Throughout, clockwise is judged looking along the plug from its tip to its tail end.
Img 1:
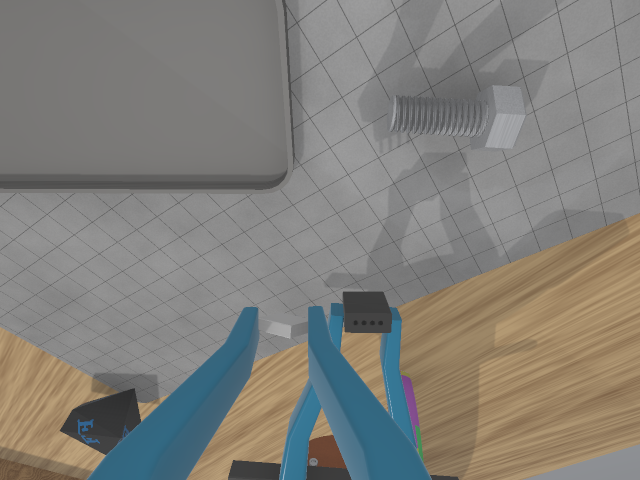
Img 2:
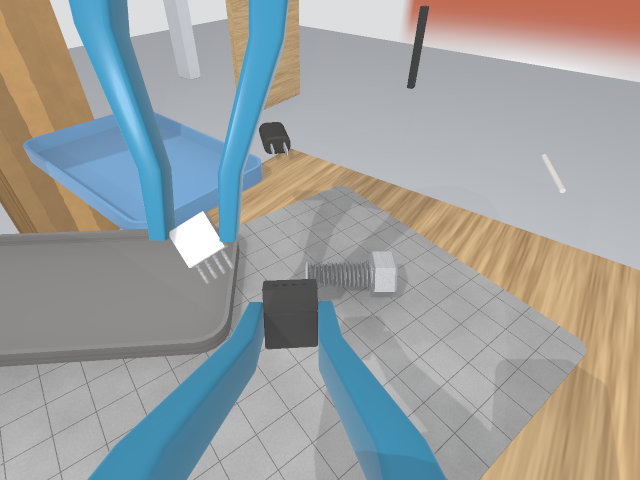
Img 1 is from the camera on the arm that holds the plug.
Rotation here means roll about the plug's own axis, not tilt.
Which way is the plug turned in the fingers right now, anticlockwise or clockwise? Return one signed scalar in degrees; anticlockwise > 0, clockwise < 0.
6.9
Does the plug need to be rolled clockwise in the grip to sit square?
Yes
